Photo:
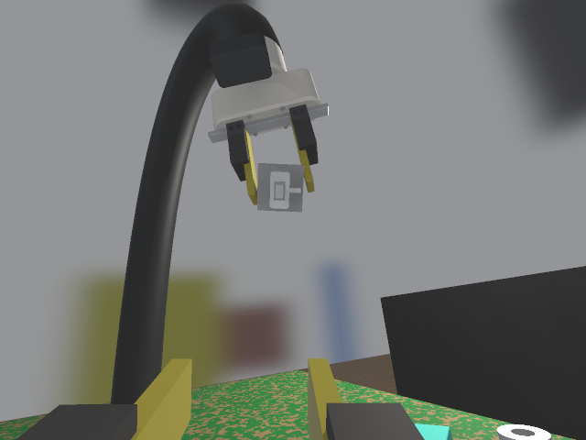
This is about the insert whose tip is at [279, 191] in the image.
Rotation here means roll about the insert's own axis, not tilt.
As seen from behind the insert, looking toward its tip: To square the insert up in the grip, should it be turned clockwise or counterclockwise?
Clockwise
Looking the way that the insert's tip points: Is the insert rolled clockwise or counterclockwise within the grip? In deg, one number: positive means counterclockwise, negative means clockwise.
15
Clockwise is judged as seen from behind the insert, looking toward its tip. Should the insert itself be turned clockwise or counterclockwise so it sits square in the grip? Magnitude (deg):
Clockwise, 15°
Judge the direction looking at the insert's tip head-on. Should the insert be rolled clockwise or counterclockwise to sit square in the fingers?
Counterclockwise
